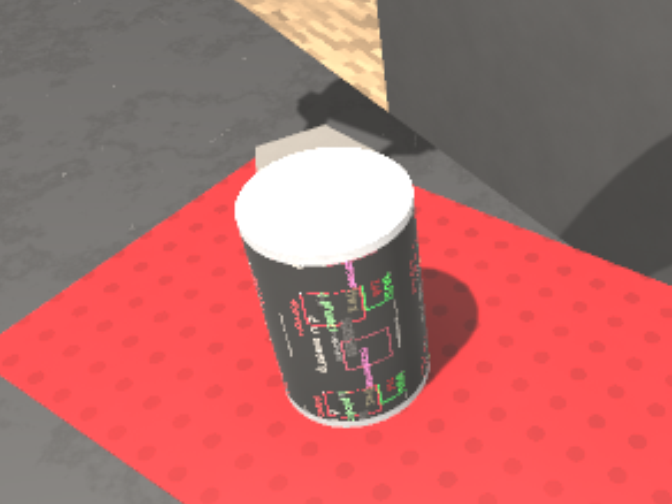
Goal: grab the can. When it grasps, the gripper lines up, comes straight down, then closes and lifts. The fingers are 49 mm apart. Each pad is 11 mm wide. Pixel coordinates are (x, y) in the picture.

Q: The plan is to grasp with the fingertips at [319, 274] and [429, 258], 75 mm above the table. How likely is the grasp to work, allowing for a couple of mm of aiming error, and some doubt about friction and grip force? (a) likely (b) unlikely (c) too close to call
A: b
